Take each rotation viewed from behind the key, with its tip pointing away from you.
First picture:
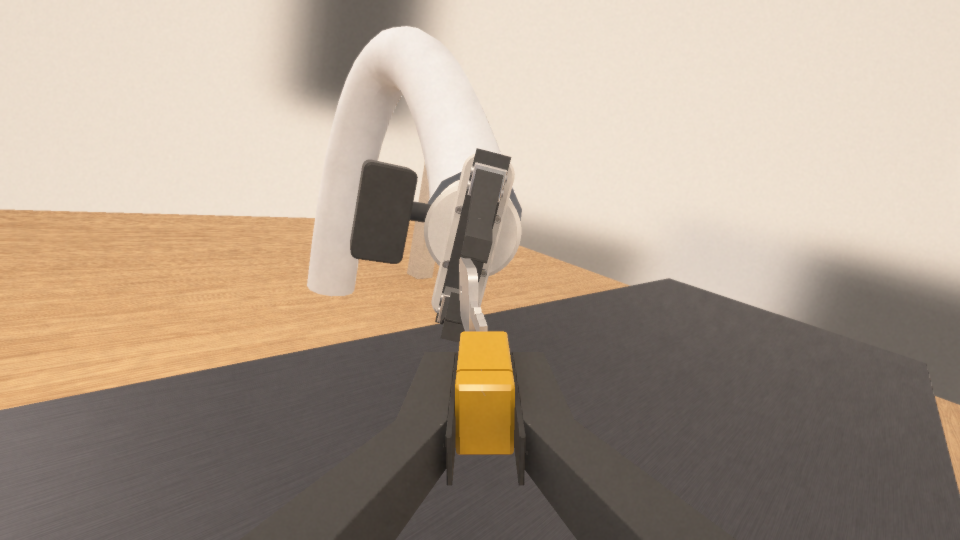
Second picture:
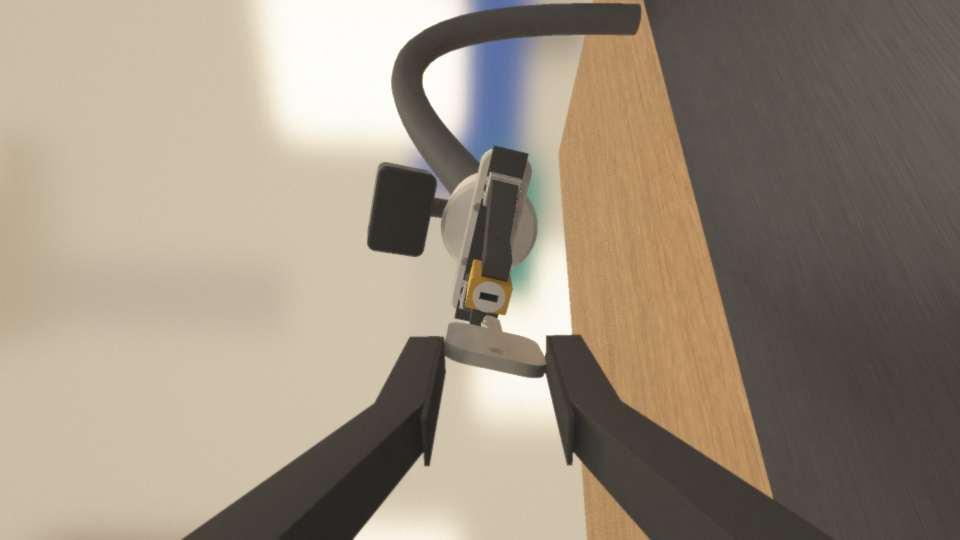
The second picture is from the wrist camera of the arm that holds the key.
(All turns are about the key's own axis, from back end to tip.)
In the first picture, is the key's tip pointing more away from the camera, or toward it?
toward
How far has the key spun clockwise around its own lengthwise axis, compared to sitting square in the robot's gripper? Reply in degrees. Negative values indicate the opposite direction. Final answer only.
14.2
